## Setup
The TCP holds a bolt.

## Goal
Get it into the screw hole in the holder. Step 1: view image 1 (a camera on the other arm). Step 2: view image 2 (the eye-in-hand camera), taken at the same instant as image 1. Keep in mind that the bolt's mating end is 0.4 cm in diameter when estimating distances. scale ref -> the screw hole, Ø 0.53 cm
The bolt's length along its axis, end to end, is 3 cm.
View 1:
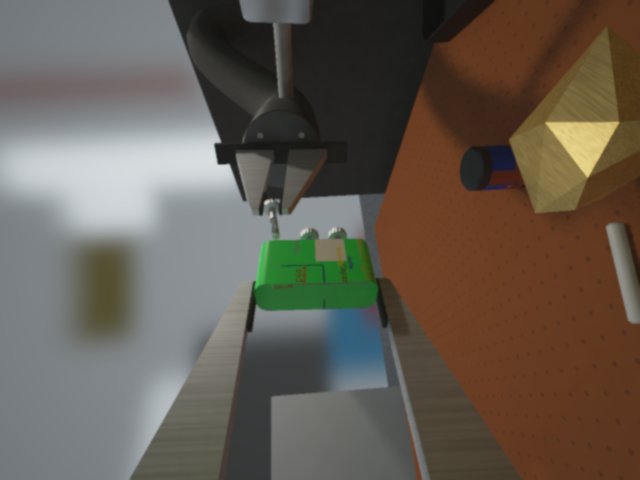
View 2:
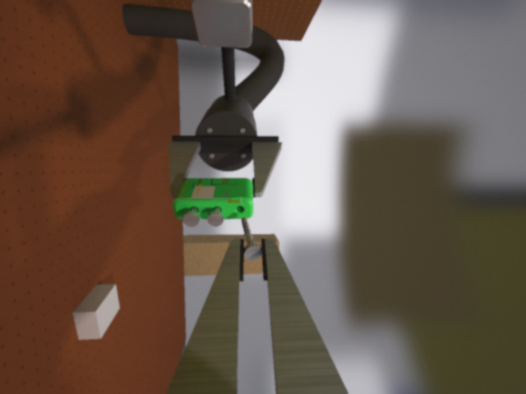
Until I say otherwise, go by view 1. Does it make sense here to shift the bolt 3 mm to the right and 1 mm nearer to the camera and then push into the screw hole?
No. Tilt the bolt's back end 9° to the right, pivoting on its tip. Then make that move, and push it straight in.
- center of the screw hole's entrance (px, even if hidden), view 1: (280, 249)
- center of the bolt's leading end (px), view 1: (276, 236)
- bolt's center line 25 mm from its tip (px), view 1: (272, 210)
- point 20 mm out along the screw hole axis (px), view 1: (282, 225)
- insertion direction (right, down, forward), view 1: [0.04, 0.63, -0.77]
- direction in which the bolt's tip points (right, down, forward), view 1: [0.20, 0.62, -0.76]
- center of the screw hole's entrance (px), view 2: (239, 209)
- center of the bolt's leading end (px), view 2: (244, 219)
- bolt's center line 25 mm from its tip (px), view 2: (251, 247)
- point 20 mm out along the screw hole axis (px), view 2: (239, 228)
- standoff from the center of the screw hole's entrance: 11 mm
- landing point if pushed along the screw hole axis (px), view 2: (244, 210)
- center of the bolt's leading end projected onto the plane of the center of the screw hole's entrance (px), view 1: (274, 250)
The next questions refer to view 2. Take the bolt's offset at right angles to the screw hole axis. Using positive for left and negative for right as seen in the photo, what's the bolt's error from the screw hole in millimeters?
-3 mm
